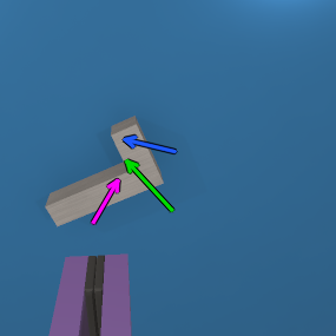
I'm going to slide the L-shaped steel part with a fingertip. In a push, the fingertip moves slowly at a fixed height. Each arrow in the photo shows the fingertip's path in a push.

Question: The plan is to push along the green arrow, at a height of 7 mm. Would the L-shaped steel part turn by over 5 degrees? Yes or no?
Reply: Yes
